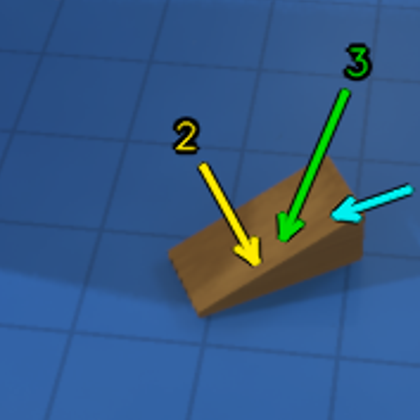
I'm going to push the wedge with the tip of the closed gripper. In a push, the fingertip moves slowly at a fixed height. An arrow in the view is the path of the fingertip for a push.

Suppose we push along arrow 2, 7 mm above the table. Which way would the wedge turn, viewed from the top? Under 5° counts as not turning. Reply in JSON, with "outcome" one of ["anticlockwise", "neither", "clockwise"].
{"outcome": "anticlockwise"}
